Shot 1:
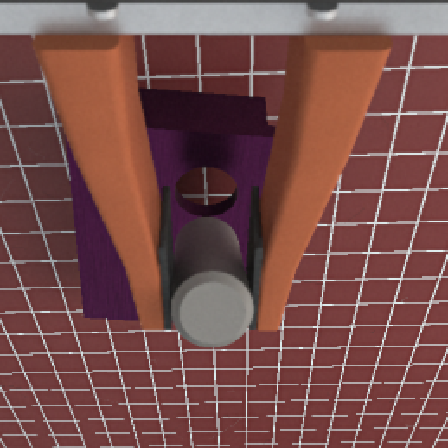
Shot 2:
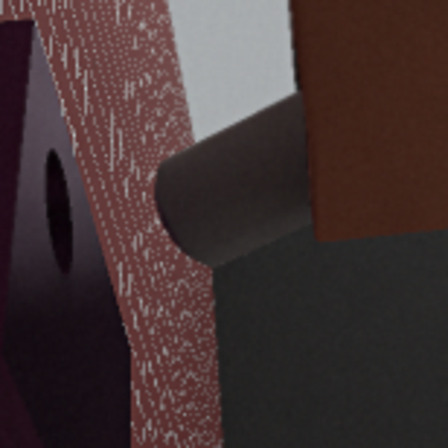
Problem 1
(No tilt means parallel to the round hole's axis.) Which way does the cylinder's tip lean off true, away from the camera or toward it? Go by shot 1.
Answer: Away
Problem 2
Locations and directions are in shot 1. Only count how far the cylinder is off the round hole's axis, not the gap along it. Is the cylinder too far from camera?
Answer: Yes
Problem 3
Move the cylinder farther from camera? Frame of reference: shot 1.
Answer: No
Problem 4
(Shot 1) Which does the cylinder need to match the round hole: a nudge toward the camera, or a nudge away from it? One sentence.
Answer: It needs a nudge toward the camera.
